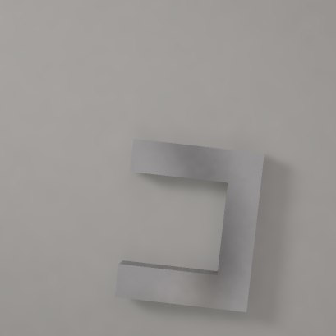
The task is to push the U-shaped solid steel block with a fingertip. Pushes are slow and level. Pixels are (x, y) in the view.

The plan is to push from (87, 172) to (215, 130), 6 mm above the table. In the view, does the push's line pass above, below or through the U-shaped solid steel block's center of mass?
Above it

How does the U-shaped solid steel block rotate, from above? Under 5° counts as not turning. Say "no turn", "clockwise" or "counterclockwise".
clockwise
